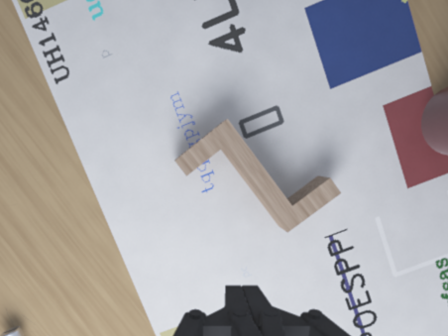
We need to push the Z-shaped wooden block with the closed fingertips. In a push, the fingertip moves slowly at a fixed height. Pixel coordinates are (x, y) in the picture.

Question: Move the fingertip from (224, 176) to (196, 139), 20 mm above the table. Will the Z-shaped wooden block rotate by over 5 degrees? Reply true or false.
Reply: true
